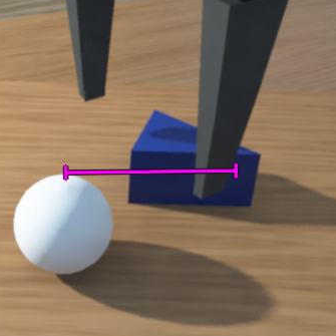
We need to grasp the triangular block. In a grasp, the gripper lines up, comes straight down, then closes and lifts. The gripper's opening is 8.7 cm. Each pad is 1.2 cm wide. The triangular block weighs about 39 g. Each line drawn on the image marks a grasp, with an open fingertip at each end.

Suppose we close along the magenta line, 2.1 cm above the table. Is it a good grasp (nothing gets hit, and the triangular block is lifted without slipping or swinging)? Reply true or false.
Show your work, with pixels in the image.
Open fingertips: (65, 172) and (236, 170)
Way in: a finger hits the triangular block at (240, 154).
Answer: false
